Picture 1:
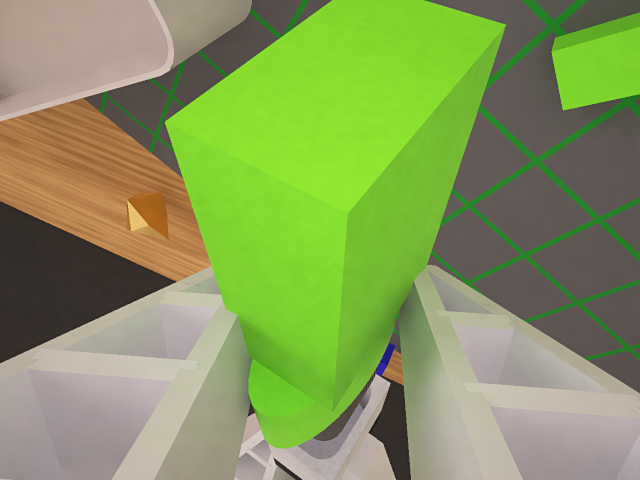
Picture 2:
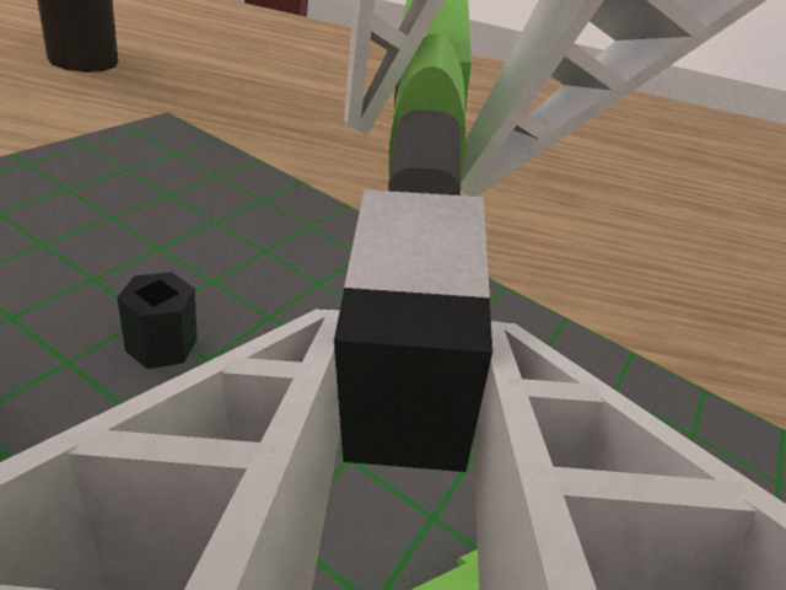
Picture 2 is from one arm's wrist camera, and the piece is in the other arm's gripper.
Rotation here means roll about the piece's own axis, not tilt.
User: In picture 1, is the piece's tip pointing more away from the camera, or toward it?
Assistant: Away
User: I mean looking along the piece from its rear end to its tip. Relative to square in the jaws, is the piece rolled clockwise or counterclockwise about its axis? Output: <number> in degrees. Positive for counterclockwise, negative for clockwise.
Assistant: -30
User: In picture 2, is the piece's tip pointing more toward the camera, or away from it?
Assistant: Toward
